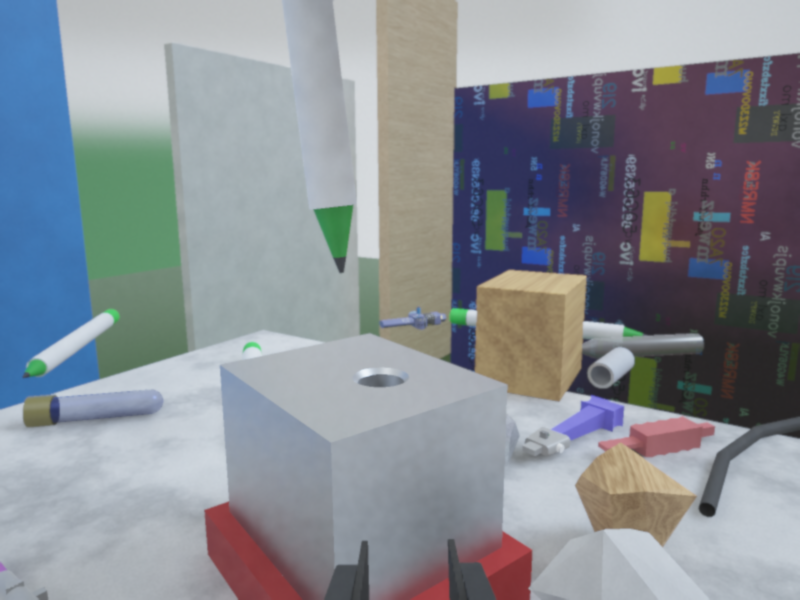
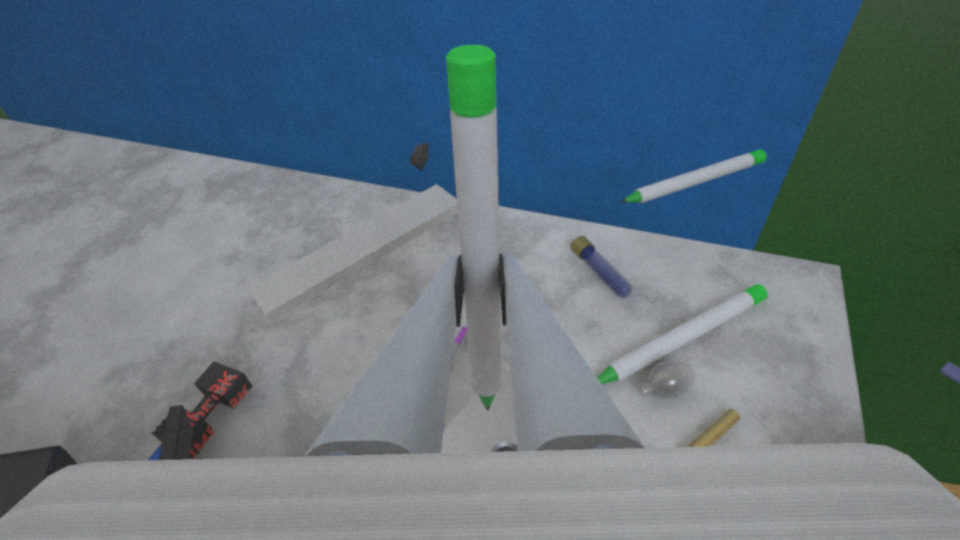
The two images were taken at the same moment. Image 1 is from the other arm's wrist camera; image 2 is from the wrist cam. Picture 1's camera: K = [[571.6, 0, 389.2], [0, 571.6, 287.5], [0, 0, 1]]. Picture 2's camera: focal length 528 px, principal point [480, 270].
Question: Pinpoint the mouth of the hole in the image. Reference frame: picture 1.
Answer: [380, 377]

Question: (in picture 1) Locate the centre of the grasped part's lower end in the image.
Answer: [341, 273]

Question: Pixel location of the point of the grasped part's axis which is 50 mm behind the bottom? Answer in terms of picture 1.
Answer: [316, 70]

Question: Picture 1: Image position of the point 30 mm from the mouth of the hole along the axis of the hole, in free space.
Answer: [379, 268]

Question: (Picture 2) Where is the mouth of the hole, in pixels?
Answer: [505, 458]

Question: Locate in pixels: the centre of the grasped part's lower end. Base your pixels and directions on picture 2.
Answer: [487, 409]

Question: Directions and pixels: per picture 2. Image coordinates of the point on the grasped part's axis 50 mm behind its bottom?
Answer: [483, 325]

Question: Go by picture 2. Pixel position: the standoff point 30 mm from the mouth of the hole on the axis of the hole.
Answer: [504, 426]

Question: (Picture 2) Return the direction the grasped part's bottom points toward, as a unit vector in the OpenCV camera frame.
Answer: [0.04, 0.76, 0.64]

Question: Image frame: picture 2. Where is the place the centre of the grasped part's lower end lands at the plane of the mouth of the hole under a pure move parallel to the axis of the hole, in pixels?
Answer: [490, 441]

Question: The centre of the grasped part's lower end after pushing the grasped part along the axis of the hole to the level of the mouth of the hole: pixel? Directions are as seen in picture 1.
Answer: [344, 382]

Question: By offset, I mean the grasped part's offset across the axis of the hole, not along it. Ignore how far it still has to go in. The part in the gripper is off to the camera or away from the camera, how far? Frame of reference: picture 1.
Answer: To the camera, 3.8 mm.

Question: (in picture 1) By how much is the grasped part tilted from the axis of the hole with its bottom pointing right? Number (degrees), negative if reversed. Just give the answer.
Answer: 6

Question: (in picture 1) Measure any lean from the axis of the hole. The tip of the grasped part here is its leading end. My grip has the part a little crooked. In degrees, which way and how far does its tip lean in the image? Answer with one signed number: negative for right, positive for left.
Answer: -6°

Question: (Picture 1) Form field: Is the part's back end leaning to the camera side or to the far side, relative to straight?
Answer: The back end leans 3° to the far side.

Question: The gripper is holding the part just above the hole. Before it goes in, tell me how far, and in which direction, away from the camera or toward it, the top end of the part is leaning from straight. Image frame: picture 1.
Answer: 3 degrees, away from the camera

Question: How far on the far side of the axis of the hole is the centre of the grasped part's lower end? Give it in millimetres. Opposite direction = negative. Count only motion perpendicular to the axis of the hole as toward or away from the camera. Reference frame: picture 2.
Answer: 8.6

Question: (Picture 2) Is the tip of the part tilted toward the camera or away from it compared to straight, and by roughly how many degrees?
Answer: Toward the camera, 6°

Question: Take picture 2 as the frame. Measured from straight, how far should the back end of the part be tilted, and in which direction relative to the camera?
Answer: 6°, toward the camera
